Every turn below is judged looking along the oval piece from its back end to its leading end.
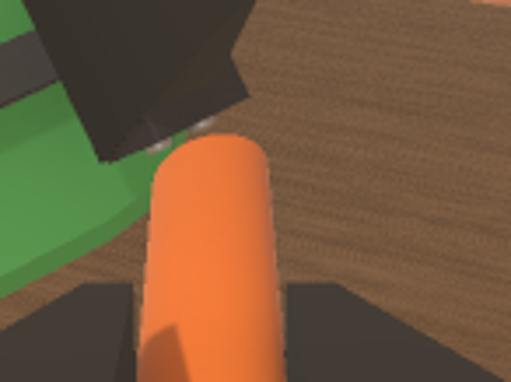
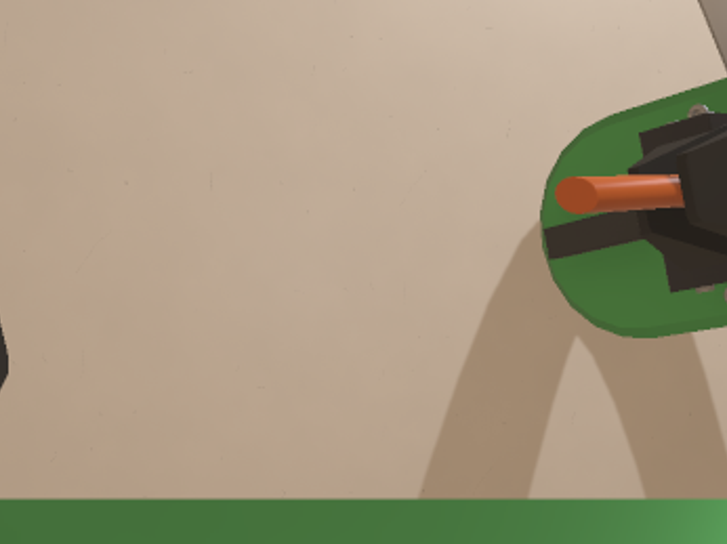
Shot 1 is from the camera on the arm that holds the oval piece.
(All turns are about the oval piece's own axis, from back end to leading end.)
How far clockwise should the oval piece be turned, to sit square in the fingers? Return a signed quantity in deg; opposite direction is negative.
22.2
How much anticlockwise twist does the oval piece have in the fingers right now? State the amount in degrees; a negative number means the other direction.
22.2
